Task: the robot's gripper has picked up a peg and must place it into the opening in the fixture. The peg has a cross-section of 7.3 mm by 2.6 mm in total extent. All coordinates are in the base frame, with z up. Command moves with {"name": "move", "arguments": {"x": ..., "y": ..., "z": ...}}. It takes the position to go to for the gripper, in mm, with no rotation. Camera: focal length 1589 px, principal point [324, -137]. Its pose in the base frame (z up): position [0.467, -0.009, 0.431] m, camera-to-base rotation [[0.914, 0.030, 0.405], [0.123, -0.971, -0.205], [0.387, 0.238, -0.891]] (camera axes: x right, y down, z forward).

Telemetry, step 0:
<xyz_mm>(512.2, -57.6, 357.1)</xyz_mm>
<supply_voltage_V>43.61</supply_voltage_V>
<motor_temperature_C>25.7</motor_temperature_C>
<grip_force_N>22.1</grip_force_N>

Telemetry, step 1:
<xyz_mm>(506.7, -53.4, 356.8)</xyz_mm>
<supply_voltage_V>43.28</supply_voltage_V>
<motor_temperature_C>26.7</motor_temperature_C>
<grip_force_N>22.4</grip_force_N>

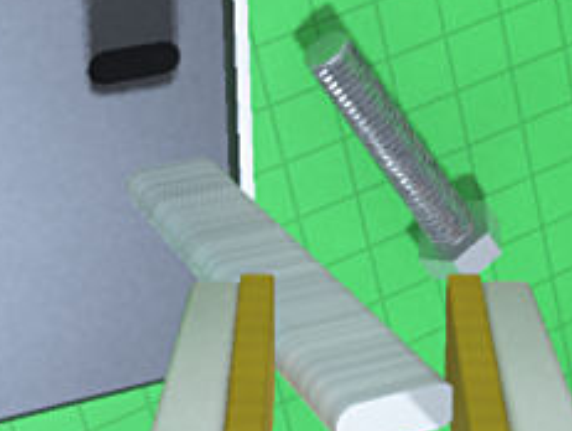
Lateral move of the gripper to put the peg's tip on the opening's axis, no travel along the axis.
{"name": "move", "arguments": {"x": 506.1, "y": -47.7, "z": 356.8}}

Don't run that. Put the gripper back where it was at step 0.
{"name": "move", "arguments": {"x": 512.2, "y": -57.6, "z": 357.1}}

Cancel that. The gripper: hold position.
{"name": "move", "arguments": {"x": 506.7, "y": -53.4, "z": 356.8}}
